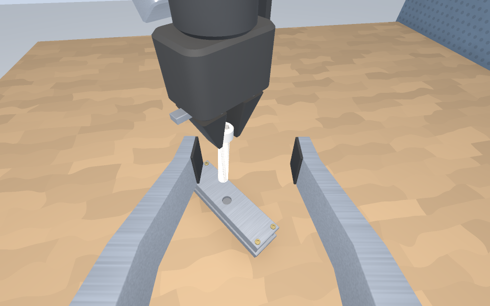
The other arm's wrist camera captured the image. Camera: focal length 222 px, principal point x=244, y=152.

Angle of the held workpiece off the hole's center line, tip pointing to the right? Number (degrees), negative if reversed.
-4
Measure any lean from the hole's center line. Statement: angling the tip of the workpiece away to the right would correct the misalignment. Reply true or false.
true
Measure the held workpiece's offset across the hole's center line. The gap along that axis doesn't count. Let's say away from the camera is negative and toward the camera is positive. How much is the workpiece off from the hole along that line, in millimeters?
-3 mm
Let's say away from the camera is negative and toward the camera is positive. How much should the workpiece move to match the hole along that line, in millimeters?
+3 mm
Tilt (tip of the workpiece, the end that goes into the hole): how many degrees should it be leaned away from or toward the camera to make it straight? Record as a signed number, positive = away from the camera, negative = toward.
4°
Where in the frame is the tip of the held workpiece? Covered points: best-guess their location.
x=223, y=178
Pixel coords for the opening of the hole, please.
x=226, y=200
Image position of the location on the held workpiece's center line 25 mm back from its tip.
x=223, y=164
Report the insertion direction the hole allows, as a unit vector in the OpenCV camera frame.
[-0.02, 0.67, 0.74]
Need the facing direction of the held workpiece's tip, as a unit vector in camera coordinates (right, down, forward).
[-0.08, 0.72, 0.69]
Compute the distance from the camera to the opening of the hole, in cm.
30.3 cm
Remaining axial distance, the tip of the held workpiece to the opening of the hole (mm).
Hard to tell from this far: probably 18 to 49 mm. A closer look would help.
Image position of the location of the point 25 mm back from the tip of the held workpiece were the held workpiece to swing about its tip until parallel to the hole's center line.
x=221, y=165
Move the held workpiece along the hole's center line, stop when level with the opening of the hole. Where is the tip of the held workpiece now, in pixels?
x=224, y=198
